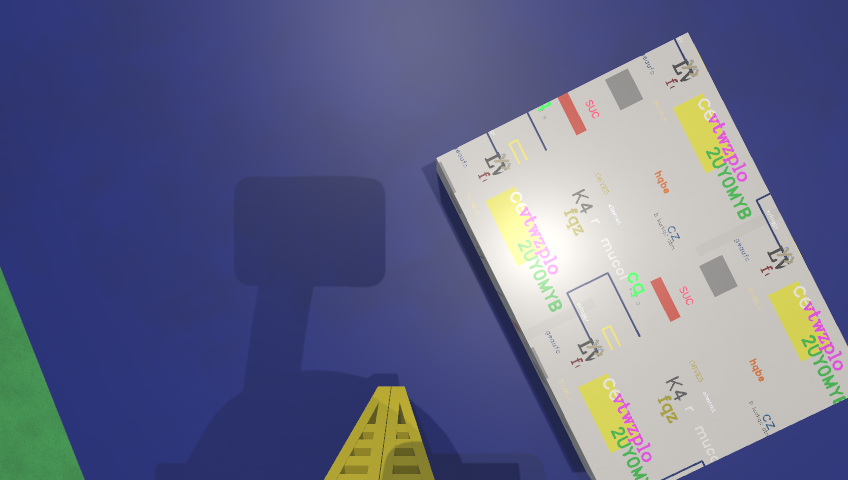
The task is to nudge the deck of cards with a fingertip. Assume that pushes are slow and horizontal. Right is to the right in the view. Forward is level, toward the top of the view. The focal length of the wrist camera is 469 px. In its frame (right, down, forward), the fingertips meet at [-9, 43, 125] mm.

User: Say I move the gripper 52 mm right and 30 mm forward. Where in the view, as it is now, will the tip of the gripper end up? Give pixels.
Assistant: [589, 287]

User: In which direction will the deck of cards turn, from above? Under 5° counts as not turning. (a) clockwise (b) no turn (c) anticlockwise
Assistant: b

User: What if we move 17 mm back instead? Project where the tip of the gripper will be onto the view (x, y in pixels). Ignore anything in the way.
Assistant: [392, 461]
